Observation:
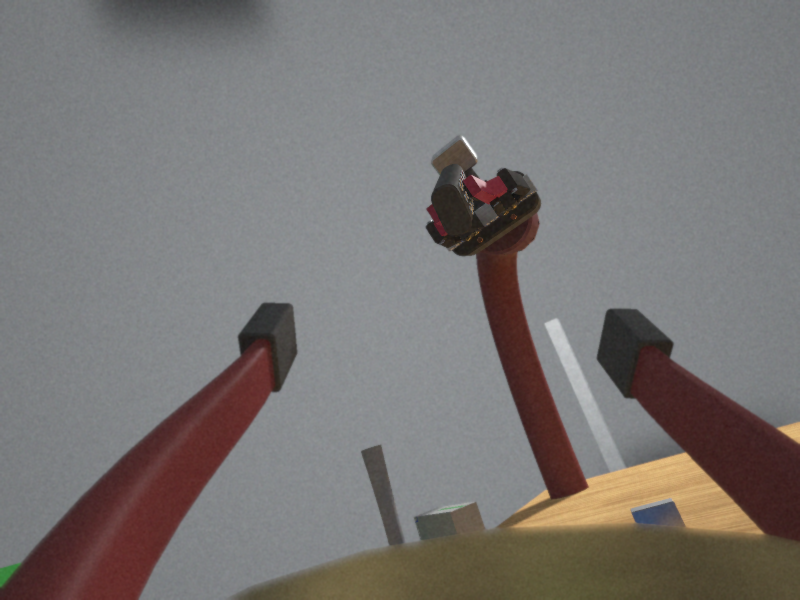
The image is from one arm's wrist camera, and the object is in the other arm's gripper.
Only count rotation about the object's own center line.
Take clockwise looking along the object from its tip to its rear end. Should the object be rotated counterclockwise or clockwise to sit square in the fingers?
counterclockwise
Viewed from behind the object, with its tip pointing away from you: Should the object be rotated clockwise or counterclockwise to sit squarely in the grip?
clockwise
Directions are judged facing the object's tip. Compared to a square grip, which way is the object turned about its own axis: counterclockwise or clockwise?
clockwise
